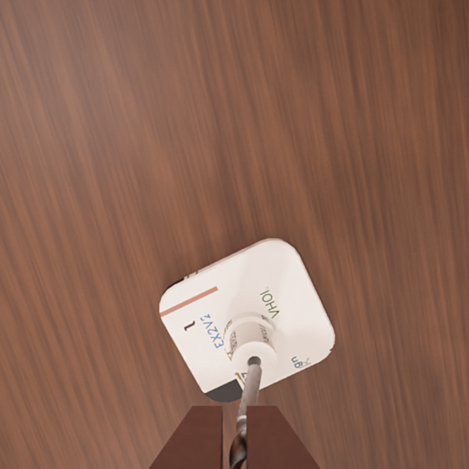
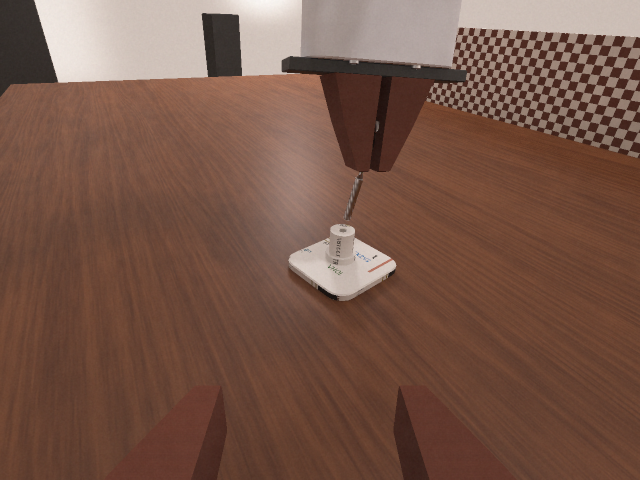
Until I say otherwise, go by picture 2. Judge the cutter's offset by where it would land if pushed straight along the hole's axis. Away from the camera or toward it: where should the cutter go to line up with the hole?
Away from it

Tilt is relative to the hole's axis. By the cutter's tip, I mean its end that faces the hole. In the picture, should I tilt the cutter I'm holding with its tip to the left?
No

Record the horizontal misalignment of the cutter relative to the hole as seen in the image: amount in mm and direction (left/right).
2 mm right

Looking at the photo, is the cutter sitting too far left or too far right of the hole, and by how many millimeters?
Too far right, 2 mm

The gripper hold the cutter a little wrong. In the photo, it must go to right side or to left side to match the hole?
Left side

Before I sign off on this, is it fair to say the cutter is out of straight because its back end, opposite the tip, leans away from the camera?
Yes

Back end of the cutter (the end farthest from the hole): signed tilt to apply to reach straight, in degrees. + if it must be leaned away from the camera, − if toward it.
-4°

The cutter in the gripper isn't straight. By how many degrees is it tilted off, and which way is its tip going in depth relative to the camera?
4°, tip toward the camera
